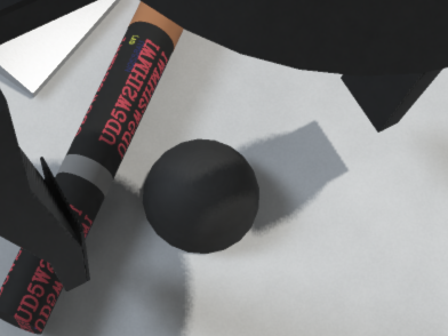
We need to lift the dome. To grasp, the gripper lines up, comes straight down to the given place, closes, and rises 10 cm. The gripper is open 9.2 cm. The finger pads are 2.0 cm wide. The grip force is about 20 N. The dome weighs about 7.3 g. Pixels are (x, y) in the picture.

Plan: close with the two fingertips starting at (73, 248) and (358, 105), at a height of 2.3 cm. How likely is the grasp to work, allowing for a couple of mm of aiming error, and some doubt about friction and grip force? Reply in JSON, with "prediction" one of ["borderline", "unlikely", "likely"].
{"prediction": "unlikely"}
